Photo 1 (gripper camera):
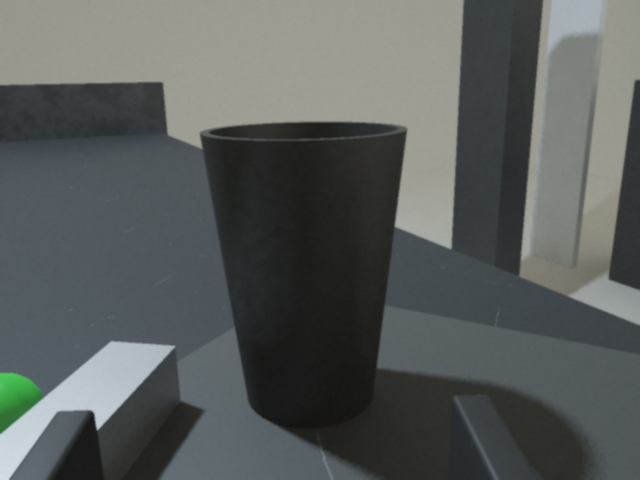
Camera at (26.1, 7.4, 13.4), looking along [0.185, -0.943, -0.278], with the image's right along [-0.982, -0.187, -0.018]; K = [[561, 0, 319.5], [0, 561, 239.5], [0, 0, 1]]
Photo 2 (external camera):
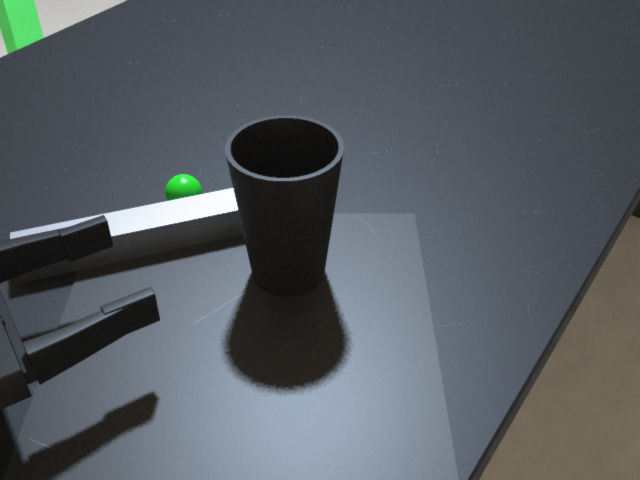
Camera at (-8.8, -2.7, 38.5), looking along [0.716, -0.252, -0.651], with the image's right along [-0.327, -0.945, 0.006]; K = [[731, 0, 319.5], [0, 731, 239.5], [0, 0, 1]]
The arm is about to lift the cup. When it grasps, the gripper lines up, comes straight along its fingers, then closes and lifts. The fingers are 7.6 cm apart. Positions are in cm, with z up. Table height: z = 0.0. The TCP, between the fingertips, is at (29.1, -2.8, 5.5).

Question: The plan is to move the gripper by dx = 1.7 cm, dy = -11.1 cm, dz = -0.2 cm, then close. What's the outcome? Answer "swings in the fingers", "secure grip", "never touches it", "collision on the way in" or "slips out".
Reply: secure grip

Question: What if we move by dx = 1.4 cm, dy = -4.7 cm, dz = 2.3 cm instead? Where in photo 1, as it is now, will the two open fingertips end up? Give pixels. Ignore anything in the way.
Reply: (138, 279) and (399, 271)

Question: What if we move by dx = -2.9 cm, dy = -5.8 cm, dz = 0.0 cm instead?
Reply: (295, 345) and (540, 336)

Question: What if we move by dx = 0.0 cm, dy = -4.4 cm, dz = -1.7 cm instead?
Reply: (190, 413) and (442, 403)

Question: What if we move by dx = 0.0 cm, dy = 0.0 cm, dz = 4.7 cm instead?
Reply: (71, 252) and (459, 240)
